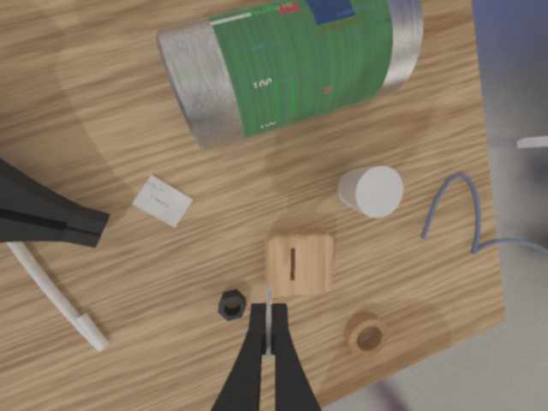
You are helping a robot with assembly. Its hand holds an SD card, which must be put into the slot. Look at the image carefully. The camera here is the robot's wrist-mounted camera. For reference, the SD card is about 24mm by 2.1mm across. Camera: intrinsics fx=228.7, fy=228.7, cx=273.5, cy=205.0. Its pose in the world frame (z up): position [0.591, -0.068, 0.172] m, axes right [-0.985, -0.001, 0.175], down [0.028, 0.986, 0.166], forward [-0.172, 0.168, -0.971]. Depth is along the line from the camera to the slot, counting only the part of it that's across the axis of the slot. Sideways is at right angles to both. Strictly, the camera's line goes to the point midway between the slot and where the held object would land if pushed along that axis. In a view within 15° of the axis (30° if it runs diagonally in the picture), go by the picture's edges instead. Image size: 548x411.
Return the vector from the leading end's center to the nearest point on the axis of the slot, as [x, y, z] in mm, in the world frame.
[-21.5, -8.5, 0.0]
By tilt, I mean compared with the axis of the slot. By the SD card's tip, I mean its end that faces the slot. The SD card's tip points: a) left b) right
b
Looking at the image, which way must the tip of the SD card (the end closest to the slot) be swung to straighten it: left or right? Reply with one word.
left
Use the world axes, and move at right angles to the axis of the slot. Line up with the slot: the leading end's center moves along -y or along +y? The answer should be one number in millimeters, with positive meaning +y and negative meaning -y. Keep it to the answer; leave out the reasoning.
-9
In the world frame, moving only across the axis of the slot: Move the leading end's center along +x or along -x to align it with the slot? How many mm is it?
-x, 22 mm
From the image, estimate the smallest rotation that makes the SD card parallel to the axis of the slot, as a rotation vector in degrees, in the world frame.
[1, -10, 0]
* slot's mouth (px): [292, 264]
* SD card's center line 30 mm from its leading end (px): [268, 334]
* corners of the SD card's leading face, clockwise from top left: [268, 280], [271, 280], [271, 315], [268, 315]
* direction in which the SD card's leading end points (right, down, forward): [0.00, -0.19, 0.98]
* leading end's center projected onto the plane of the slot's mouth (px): [264, 277]
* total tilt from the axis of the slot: 10°
